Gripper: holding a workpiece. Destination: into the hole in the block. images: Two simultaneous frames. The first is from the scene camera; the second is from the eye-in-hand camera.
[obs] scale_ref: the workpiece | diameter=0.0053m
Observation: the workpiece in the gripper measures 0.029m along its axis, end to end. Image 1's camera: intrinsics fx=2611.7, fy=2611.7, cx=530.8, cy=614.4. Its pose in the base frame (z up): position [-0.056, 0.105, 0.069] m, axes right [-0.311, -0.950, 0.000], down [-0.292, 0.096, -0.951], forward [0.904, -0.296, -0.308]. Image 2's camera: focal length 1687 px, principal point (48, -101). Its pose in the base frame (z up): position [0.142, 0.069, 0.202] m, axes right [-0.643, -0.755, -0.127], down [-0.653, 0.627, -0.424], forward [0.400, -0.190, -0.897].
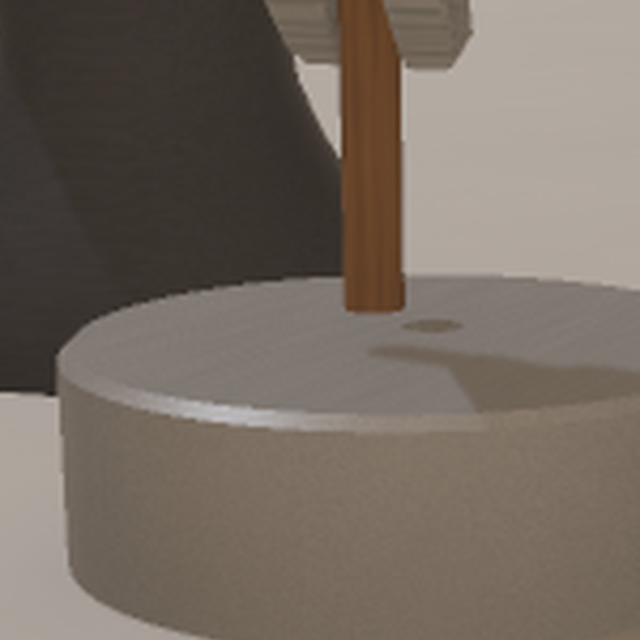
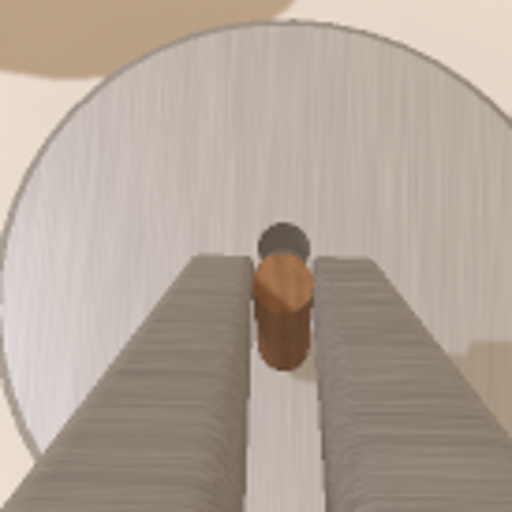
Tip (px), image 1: (374, 307)
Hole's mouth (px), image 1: (433, 326)
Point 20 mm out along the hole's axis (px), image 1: (430, 107)
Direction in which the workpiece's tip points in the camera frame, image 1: [0.00, 0.95, 0.31]
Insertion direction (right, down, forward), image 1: [0.00, 0.95, 0.31]
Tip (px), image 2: (283, 345)
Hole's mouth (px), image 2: (284, 248)
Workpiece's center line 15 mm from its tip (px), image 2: (282, 316)
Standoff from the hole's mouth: 0.0037 m
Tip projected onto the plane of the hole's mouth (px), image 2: (283, 351)
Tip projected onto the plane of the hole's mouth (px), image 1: (375, 348)

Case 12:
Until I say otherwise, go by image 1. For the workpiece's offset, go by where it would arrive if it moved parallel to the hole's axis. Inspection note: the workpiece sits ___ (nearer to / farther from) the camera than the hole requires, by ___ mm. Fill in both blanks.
Nearer to, 9.6 mm

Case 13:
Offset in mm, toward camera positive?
9.6 mm

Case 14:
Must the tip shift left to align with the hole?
No

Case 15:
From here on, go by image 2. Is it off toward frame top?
No

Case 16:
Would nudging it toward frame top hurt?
No
